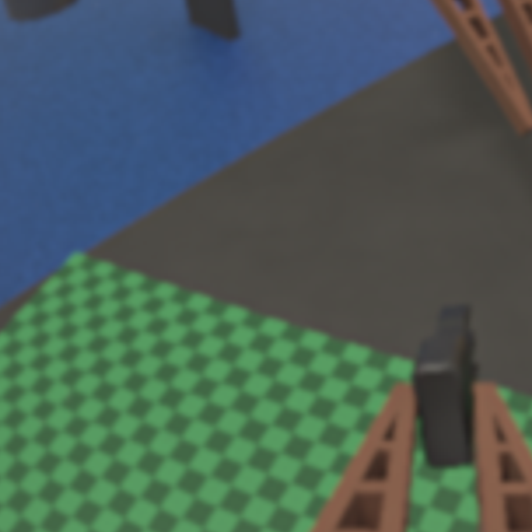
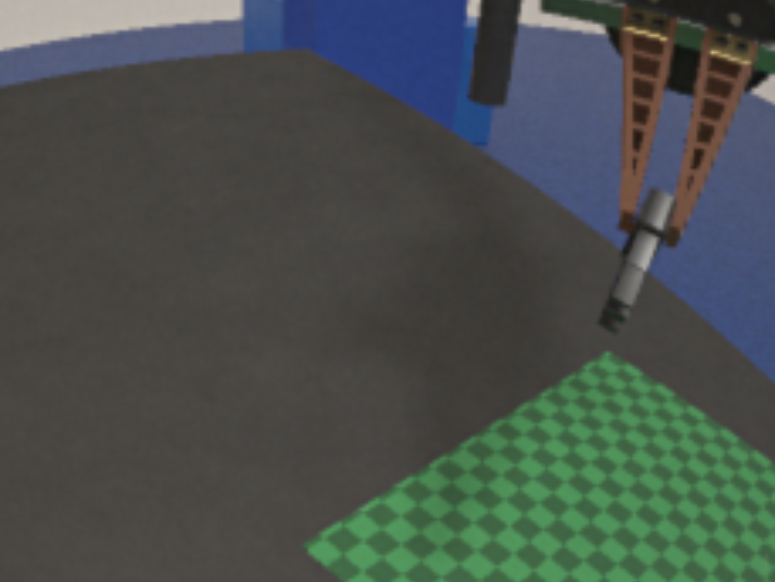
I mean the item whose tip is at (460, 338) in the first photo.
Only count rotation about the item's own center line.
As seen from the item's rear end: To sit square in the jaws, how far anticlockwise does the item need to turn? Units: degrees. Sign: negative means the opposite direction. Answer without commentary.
-9

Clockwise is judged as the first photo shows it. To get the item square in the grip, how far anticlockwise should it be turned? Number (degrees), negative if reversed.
-9

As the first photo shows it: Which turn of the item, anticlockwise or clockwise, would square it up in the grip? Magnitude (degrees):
9 degrees clockwise

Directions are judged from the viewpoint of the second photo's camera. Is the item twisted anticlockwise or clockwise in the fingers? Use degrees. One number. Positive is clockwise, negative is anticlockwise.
9
